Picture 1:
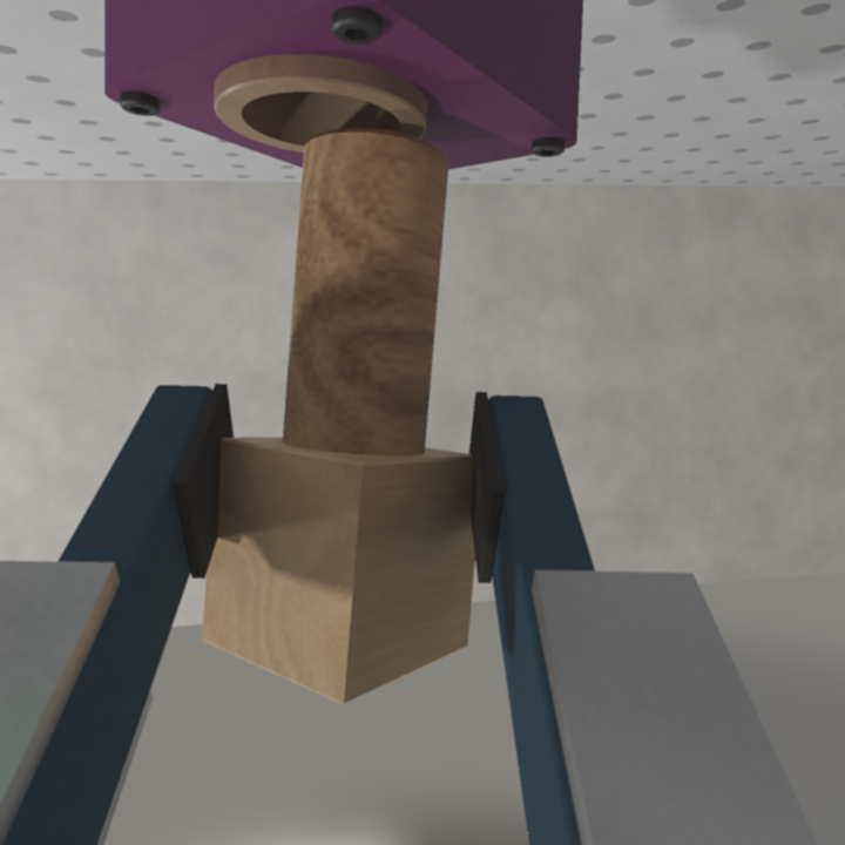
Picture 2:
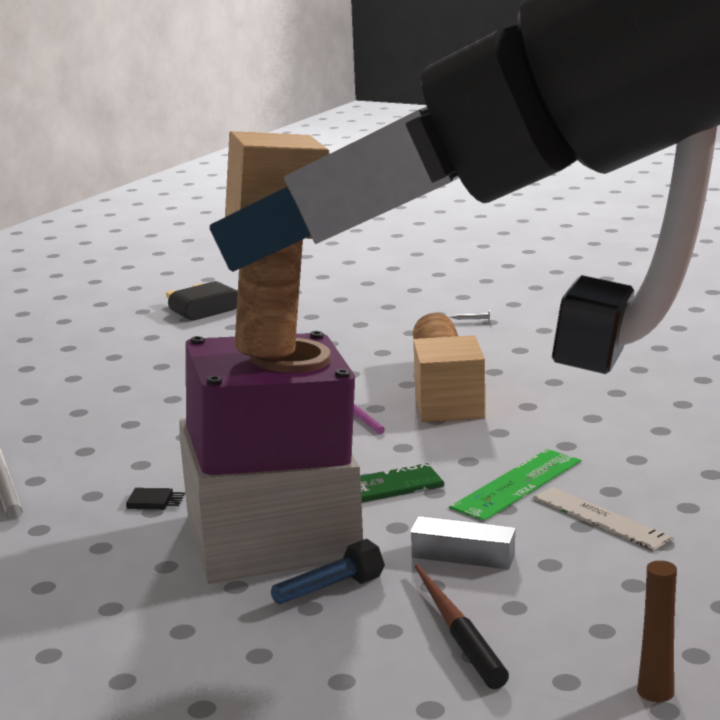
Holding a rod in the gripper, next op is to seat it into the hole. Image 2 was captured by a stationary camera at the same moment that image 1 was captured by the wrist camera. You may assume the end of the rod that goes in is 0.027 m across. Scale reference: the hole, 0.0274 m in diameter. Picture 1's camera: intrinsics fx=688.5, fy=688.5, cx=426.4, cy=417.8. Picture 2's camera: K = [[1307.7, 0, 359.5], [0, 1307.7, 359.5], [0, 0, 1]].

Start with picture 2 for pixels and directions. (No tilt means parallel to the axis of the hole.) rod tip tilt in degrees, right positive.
-3
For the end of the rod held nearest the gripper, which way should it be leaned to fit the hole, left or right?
left
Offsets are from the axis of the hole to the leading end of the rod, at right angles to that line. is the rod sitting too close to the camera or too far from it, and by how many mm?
too close to the camera, 5 mm
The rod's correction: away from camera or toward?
Away from the camera.
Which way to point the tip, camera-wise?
Away from the camera.
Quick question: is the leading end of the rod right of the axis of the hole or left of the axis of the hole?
left
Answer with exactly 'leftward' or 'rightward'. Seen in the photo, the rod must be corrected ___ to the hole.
rightward
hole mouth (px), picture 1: (322, 123)
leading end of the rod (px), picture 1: (377, 153)
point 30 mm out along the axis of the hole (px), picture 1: (318, 297)
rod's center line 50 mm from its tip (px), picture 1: (356, 419)
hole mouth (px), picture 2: (290, 350)
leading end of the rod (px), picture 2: (264, 349)
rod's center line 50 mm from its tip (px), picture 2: (271, 240)
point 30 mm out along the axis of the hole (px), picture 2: (292, 287)
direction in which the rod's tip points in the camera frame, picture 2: [-0.08, 0.95, 0.31]
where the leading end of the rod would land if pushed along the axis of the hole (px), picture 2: (264, 353)
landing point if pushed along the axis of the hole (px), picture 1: (378, 141)
